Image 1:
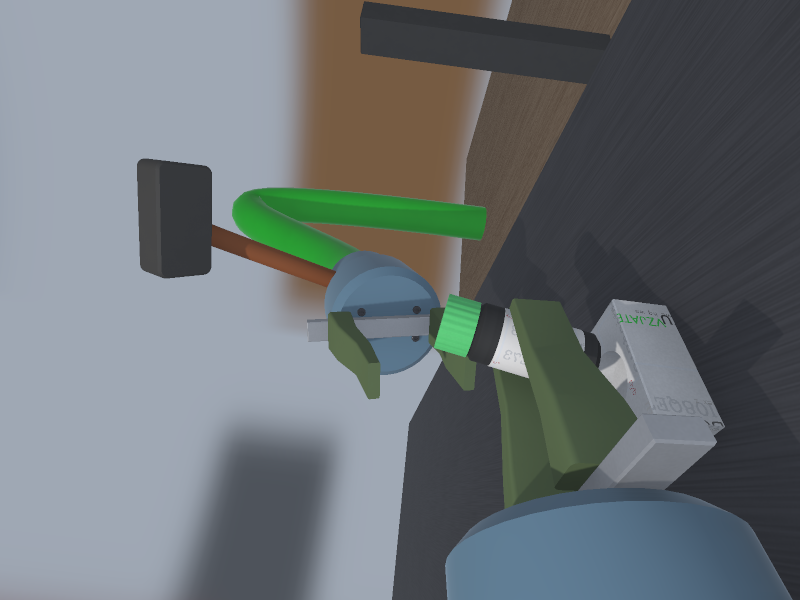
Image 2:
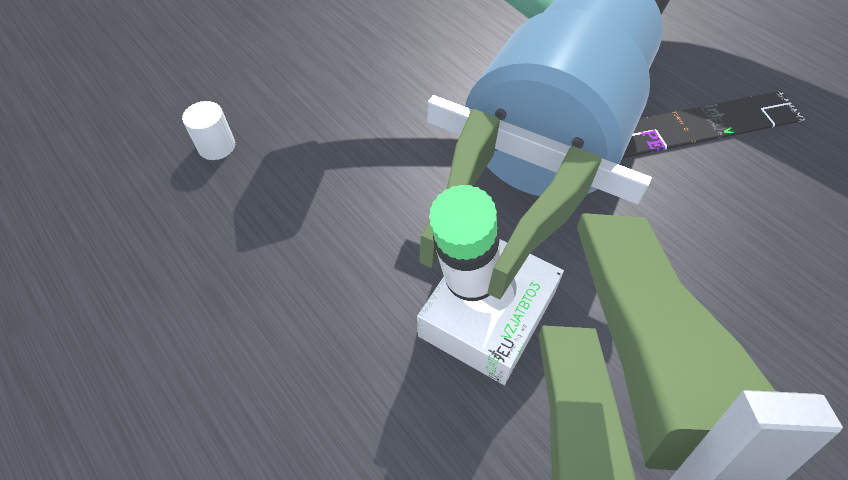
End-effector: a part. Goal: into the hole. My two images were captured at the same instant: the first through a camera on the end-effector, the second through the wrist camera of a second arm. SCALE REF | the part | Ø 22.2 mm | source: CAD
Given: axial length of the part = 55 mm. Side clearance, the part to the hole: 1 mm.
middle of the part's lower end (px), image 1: (589, 364)
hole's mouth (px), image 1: (608, 383)
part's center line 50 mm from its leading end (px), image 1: (455, 324)
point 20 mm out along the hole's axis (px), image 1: (554, 377)
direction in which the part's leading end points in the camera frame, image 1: [0.95, 0.28, -0.10]
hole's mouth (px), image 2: (487, 286)
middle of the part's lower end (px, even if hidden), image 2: (472, 276)
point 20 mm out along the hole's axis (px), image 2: (491, 261)
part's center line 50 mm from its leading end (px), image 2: (463, 221)
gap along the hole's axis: 8.7 mm
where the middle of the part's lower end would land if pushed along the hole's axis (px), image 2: (471, 286)
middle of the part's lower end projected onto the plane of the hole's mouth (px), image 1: (613, 367)
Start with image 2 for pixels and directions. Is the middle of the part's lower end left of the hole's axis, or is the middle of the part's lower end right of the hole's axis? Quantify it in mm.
left, 6.3 mm
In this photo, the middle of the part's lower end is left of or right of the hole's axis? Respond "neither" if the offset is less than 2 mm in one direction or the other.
left
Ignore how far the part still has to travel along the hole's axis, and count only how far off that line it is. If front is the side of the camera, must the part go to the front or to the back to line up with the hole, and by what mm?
To the back, 1.3 mm.
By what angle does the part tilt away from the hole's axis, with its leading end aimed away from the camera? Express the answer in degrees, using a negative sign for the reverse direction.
9.7
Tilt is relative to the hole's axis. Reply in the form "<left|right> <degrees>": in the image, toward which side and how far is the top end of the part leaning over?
left 5.5
